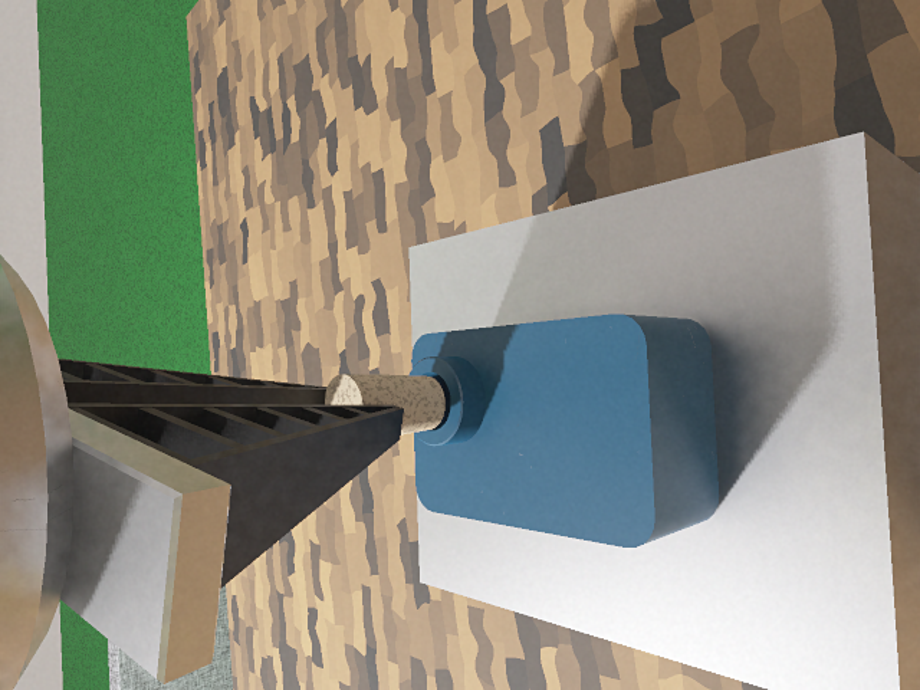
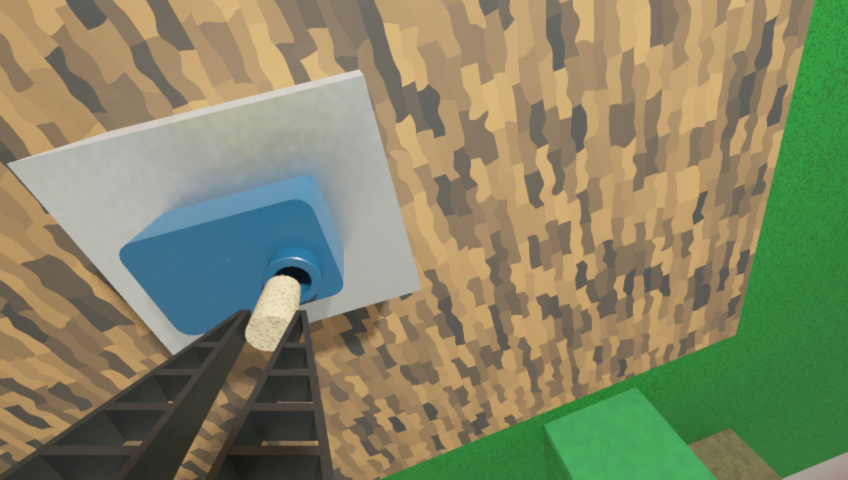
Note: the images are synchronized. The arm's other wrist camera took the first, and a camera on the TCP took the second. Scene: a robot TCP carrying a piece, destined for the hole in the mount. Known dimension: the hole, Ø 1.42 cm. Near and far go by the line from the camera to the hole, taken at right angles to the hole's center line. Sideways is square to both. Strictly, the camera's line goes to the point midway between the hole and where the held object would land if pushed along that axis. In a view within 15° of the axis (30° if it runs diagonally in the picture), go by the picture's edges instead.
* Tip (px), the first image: (427, 402)
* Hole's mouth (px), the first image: (430, 401)
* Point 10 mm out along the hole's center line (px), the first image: (398, 403)
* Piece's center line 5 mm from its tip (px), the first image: (410, 404)
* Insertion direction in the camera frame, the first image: [0.72, 0.01, 0.69]
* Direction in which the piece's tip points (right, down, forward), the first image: [0.72, 0.01, 0.69]
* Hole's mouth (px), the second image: (292, 281)
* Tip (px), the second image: (283, 289)
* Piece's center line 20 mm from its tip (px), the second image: (272, 326)
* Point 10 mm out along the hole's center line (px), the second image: (288, 297)
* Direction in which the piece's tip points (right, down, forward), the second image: [-0.20, -0.47, 0.86]
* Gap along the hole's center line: 3.9 mm
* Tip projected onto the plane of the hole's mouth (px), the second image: (284, 283)
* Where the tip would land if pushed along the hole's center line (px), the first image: (439, 401)

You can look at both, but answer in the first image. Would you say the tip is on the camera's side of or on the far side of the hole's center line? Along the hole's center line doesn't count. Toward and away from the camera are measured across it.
Camera's side

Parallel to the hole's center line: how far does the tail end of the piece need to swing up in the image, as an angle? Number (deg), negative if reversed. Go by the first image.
0.0

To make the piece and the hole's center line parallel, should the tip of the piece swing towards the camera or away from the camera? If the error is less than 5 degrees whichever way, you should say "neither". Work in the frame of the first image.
neither
